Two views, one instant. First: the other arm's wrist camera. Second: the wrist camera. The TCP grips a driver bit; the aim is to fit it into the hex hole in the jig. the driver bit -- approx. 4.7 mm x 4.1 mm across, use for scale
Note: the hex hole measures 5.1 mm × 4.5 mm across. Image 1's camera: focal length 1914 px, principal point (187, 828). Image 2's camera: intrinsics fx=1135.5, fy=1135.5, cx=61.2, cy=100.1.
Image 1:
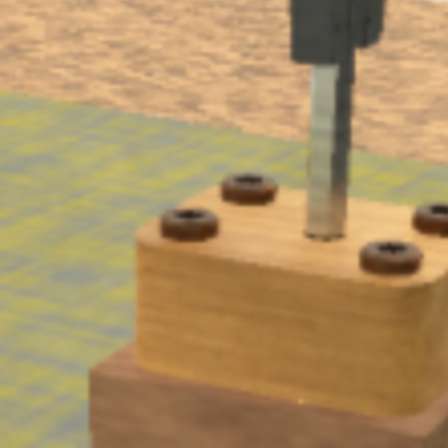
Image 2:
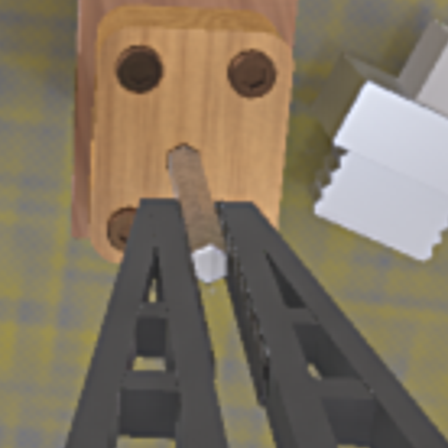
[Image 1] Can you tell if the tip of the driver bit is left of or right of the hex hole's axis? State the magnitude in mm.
0.0 mm
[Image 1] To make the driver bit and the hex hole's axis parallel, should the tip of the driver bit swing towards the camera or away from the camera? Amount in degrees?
0.0 degrees
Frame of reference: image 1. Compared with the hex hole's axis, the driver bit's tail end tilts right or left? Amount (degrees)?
0.0 degrees
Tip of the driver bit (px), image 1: (324, 232)
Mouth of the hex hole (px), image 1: (324, 234)
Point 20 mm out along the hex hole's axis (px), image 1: (335, 35)
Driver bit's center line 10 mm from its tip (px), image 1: (329, 136)
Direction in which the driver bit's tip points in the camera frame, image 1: [-0.01, 0.83, 0.56]
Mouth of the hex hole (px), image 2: (183, 160)
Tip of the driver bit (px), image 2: (183, 160)
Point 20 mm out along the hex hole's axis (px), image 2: (197, 218)
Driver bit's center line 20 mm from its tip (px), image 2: (197, 218)
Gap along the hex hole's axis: 0.2 mm
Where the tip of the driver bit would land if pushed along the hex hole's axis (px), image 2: (183, 160)
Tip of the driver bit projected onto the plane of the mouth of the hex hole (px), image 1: (324, 234)
